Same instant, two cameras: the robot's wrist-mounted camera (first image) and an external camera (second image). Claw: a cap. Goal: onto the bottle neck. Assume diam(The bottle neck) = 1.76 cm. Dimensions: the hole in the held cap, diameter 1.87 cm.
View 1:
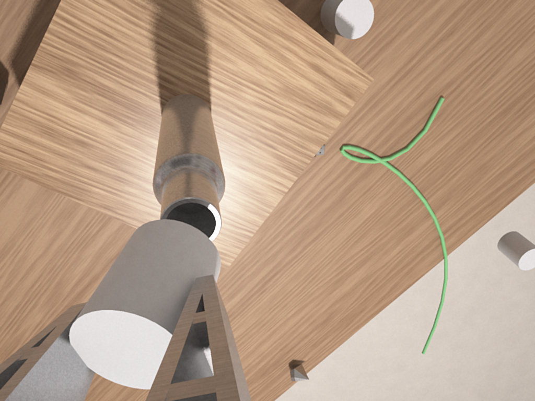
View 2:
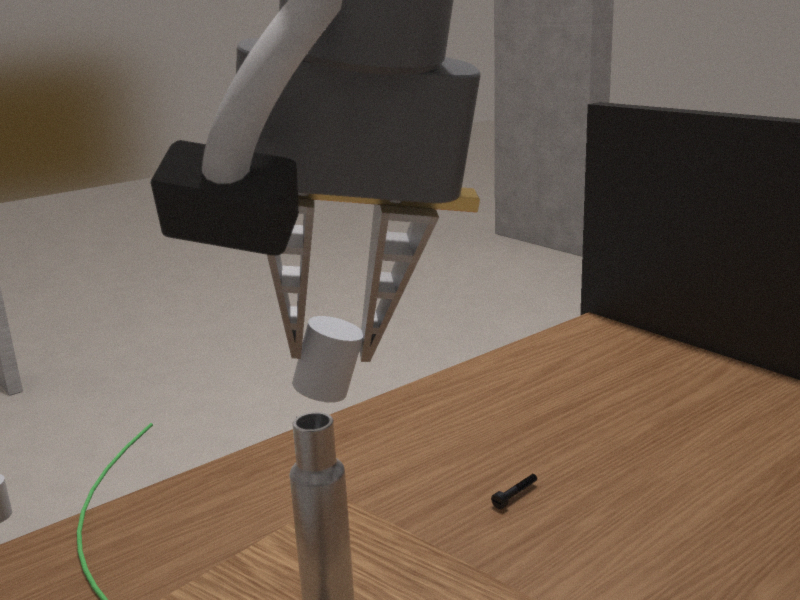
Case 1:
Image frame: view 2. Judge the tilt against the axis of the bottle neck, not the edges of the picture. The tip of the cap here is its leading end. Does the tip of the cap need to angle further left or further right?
Further right

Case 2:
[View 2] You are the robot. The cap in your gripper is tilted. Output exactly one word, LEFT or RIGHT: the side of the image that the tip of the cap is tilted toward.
LEFT

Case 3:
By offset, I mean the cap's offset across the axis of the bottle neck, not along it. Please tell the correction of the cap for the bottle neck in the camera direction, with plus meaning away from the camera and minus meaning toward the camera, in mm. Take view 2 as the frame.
+2 mm

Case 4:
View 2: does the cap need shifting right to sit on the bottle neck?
no
